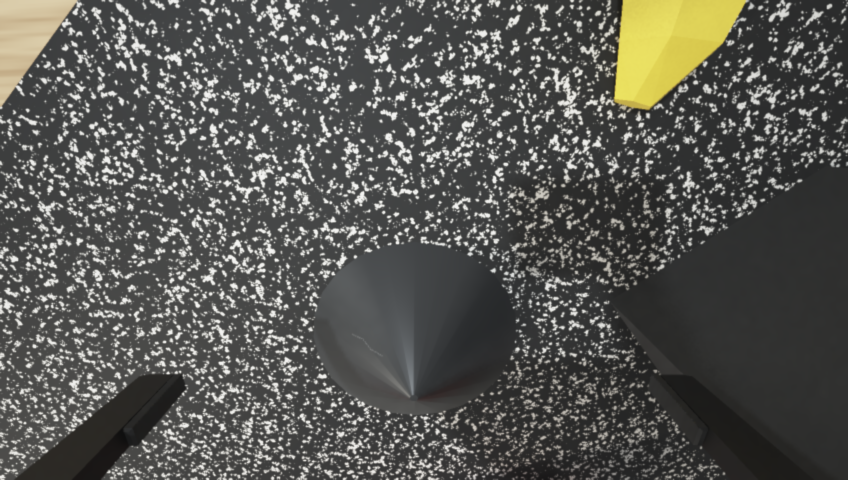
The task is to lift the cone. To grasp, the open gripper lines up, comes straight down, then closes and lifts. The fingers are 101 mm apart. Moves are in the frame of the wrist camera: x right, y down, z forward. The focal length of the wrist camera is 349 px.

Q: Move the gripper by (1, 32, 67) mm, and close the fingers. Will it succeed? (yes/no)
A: no

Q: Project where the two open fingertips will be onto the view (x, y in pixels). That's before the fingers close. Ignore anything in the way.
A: (299, 392) and (546, 392)

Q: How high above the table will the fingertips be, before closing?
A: 3 mm
